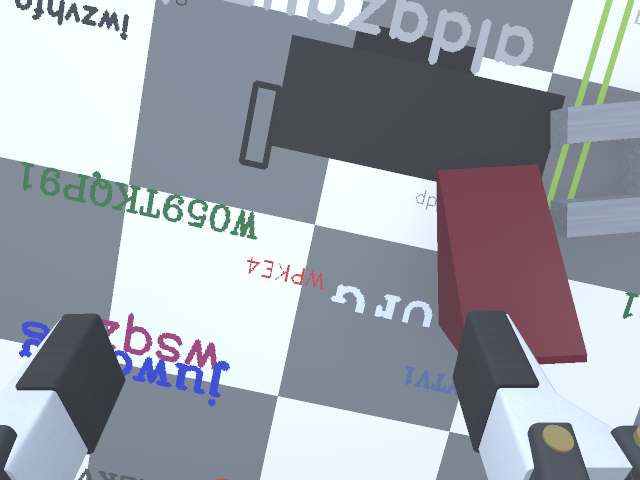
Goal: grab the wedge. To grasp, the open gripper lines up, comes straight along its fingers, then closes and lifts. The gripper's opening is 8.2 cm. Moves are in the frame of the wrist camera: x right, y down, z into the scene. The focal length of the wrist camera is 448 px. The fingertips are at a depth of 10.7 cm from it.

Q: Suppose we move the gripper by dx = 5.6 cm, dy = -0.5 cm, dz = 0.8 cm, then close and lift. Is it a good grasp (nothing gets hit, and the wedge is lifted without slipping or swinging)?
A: Yes

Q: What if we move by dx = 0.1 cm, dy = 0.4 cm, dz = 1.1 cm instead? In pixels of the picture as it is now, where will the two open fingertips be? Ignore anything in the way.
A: (139, 355) and (450, 352)

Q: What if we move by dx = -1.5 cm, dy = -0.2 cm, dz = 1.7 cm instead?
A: (88, 326) and (384, 323)

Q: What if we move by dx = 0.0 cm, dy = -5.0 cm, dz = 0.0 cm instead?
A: (114, 139) and (458, 134)

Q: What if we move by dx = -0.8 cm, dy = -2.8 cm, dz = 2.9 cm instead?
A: (131, 233) and (402, 230)

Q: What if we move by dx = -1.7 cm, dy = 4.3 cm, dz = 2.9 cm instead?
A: (103, 467) and (373, 466)
